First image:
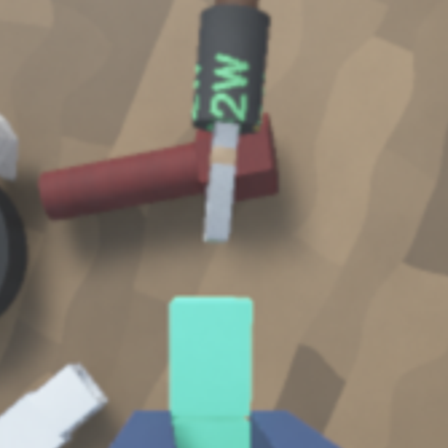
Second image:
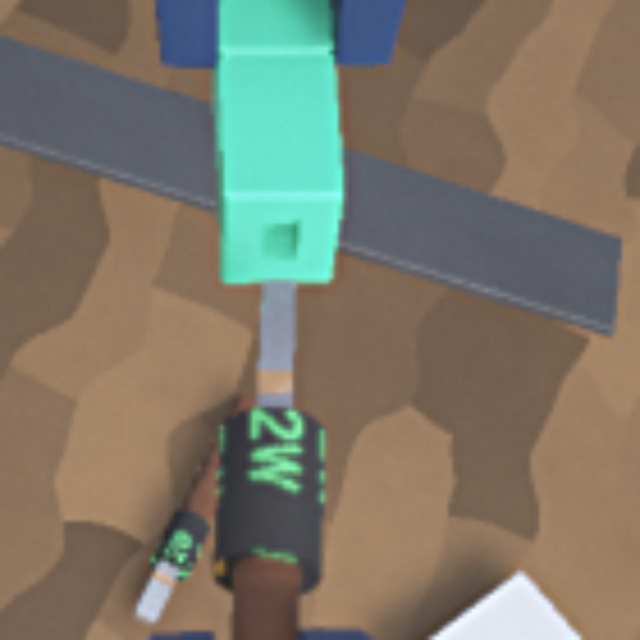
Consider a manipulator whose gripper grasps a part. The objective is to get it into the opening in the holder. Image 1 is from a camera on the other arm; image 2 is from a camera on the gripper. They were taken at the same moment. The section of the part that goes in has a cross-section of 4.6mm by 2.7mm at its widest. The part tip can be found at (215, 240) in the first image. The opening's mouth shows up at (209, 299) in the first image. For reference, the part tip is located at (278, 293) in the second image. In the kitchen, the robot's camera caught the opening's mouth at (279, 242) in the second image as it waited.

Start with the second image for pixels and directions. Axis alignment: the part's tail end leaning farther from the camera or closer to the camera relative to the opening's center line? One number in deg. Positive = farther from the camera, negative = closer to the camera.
-0.4

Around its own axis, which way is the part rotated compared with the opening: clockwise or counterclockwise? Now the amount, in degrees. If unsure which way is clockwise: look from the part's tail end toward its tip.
Hard to tell from this view: probably between 10.0° clockwise and 22.0° counterclockwise. A closer look or another angle would help.

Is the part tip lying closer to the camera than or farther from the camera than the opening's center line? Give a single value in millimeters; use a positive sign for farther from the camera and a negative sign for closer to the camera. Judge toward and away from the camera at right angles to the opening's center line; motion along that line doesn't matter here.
-2.7
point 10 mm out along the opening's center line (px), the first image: (209, 220)
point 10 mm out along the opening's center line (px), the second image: (285, 340)
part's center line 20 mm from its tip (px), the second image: (269, 505)
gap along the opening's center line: 7.2 mm
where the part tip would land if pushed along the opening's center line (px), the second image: (274, 222)
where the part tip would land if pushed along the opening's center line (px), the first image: (215, 299)

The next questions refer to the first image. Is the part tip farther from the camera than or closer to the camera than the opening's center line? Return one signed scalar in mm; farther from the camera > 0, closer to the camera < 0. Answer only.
-2.6

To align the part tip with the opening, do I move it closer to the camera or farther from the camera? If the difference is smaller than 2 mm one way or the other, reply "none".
farther
